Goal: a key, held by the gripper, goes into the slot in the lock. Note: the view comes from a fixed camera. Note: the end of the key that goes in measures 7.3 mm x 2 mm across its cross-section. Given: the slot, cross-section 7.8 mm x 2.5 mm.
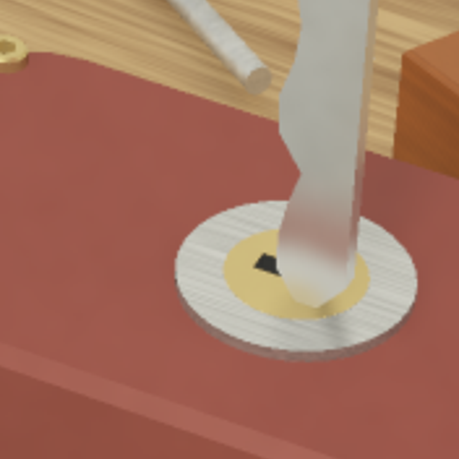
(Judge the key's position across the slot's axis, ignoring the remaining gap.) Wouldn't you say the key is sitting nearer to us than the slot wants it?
Yes
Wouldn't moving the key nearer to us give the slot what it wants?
No
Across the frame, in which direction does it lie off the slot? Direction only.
right
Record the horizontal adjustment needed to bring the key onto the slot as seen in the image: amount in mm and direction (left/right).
1.3 mm left
